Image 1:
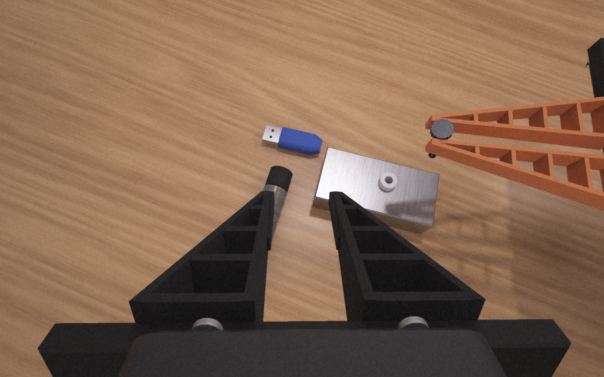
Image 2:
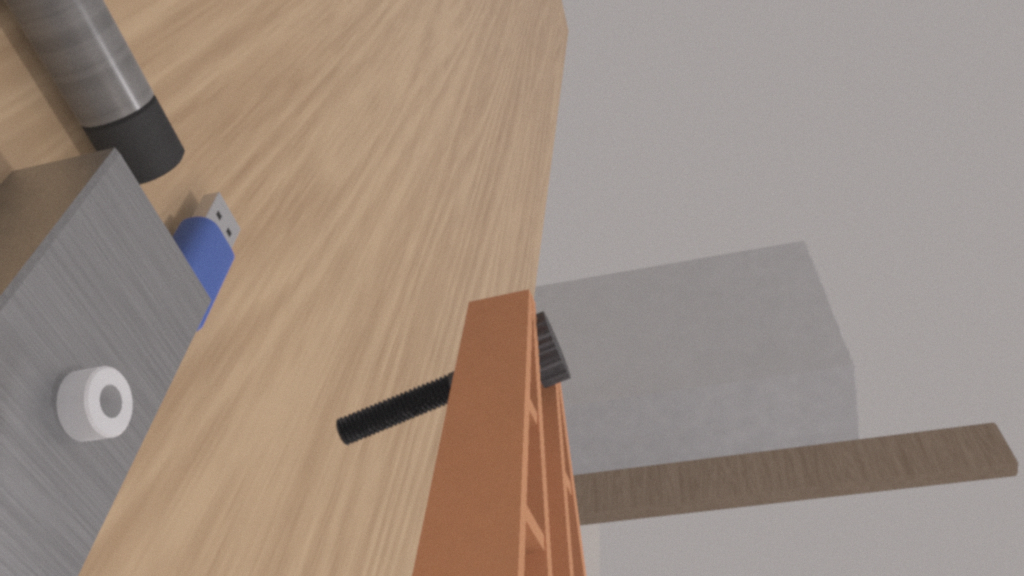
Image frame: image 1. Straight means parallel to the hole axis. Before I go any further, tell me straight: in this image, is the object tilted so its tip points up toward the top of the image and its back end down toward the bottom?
Yes
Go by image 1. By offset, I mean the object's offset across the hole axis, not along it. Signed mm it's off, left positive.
-11.7 mm
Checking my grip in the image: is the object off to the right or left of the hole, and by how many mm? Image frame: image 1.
Right, 11.7 mm
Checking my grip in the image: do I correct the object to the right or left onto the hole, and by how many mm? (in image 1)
Left, 11.7 mm
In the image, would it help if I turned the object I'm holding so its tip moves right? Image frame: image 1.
No
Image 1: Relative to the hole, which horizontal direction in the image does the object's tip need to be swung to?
Left
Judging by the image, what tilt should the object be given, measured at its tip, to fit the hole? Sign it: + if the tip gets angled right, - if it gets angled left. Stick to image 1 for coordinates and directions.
-14°
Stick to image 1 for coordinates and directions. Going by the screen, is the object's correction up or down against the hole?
The correction is up on the screen.
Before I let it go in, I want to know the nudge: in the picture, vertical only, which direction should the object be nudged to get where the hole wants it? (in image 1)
Up
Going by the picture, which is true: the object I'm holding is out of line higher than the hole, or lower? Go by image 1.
lower
